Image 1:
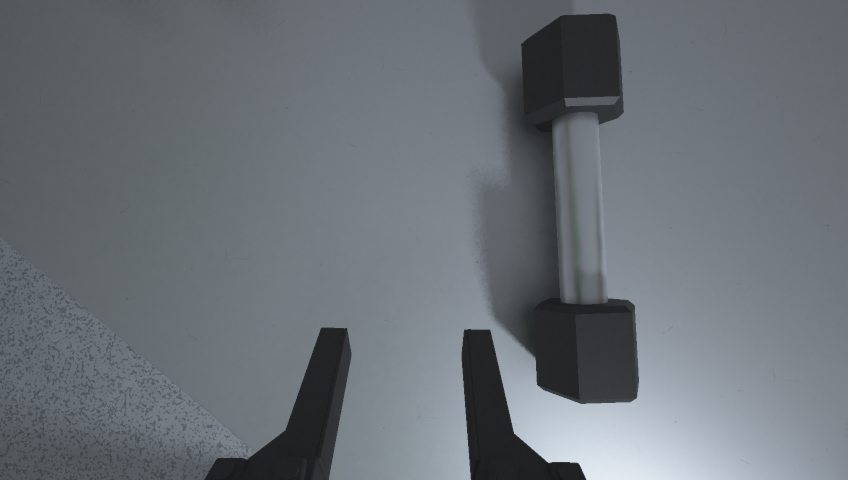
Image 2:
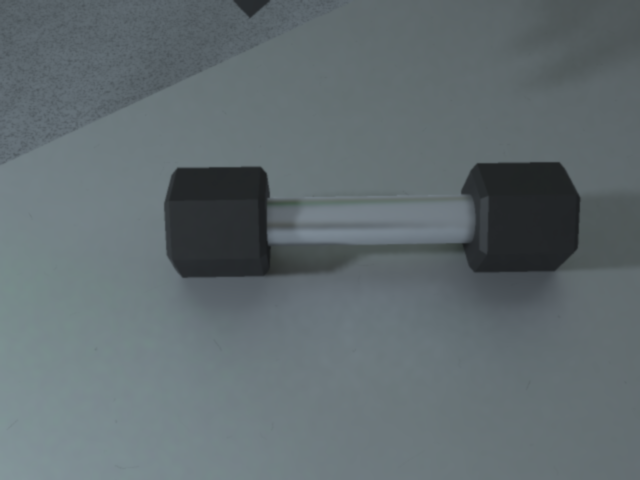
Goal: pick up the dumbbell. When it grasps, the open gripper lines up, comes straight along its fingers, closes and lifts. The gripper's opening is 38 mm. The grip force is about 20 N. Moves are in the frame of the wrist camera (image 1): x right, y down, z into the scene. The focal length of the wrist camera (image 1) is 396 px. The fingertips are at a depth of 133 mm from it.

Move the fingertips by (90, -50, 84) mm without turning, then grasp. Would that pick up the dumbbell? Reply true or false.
true

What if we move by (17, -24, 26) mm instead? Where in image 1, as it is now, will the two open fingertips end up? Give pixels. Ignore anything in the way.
(404, 264) and (498, 265)

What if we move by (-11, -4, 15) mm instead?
(326, 321) and (428, 322)

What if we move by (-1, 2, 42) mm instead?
(365, 321) and (450, 322)

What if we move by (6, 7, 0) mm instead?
(366, 361) and (479, 362)
